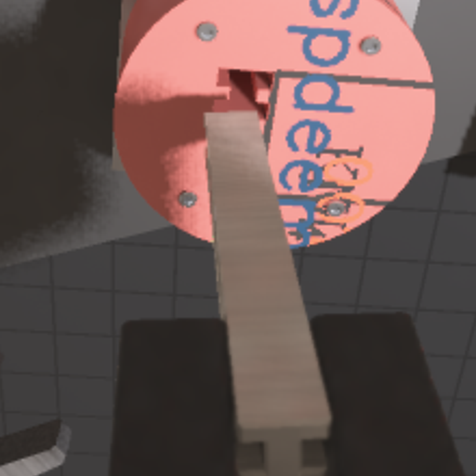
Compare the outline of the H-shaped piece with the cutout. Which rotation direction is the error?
Counterclockwise
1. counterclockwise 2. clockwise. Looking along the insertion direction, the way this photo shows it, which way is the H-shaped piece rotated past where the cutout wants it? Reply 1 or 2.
1
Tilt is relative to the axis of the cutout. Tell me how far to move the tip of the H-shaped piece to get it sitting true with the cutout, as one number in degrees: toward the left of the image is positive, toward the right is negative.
-2°
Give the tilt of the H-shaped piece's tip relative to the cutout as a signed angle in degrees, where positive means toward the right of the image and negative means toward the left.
-2°
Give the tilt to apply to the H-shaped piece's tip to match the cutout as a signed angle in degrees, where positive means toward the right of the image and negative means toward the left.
+2°
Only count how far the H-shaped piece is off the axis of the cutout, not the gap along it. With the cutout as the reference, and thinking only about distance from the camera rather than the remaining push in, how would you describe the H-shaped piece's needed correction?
Closer to the camera
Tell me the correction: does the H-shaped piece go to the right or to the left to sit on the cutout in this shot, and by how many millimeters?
To the right, 3.4 millimeters
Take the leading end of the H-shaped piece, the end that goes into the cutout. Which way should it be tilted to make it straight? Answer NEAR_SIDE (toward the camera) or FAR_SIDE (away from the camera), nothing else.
NEAR_SIDE
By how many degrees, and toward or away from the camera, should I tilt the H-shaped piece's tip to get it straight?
5 degrees, toward the camera.
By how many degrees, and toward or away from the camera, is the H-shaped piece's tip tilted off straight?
5 degrees, away from the camera.
